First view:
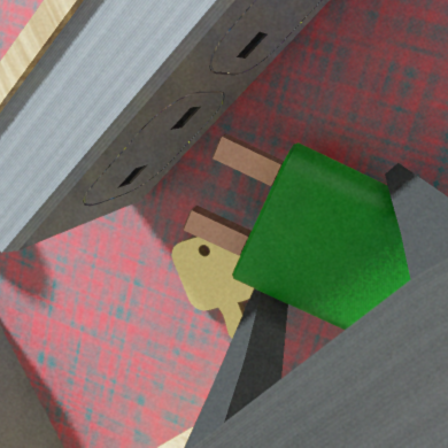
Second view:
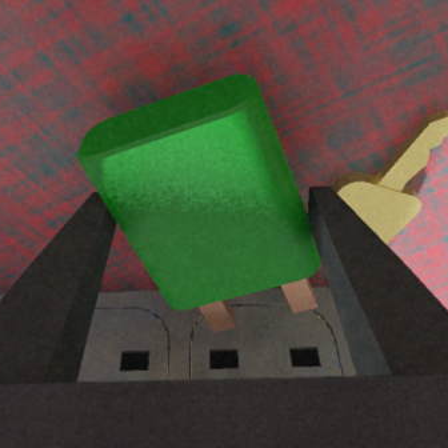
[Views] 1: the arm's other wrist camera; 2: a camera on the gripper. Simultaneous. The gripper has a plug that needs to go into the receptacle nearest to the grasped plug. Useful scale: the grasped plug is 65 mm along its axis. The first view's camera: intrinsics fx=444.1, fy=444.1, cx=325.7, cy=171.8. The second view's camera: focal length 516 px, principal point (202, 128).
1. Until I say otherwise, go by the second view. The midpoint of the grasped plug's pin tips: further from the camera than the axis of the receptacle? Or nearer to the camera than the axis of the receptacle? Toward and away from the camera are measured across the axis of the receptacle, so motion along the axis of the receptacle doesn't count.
further

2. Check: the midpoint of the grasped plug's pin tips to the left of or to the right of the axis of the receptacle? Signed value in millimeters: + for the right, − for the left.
-0.9

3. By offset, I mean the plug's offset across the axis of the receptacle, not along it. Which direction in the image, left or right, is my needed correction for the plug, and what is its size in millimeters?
Right, 0.9 mm

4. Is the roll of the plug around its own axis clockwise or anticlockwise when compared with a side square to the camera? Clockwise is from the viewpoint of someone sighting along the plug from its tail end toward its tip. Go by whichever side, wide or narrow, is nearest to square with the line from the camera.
clockwise

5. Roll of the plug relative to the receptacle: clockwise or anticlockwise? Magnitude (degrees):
0°

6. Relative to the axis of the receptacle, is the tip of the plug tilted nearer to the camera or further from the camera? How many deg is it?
nearer, 5°

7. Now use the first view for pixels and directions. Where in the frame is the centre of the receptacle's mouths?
(158, 147)

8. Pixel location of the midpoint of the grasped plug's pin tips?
(203, 181)

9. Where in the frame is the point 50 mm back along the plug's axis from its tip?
(373, 262)

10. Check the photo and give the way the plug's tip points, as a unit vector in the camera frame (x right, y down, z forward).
[-0.90, -0.43, -0.05]

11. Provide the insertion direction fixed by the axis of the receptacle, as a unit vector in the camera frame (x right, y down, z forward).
[-0.67, -0.74, 0.00]

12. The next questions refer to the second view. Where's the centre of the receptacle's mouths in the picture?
(264, 357)

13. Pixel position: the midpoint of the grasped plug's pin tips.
(264, 315)

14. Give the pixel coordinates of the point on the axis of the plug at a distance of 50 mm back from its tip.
(191, 170)

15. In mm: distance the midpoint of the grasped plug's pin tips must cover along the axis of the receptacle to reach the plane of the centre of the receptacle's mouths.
13.0 mm

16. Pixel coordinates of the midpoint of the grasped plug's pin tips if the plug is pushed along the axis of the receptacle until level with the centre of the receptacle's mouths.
(262, 340)

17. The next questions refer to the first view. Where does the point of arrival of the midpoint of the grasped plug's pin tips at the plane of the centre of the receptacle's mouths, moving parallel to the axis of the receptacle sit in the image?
(169, 145)

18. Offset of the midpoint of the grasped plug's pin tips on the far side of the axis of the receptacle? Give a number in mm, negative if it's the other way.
4.3
